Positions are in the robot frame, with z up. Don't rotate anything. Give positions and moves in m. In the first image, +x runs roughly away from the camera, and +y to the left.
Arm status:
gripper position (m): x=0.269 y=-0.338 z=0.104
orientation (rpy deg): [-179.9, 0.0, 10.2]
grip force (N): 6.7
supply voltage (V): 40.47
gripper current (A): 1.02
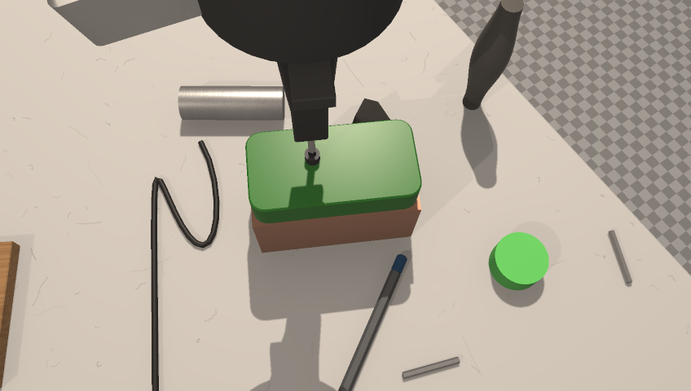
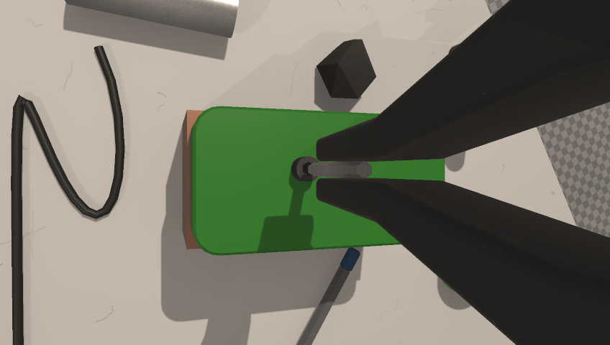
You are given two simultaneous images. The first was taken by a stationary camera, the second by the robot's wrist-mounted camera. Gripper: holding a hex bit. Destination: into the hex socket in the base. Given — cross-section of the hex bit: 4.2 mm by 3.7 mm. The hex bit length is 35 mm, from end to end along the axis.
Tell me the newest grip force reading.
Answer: 6.7 N

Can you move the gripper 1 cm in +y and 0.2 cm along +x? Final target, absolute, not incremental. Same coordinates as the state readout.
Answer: x=0.271 y=-0.328 z=0.104
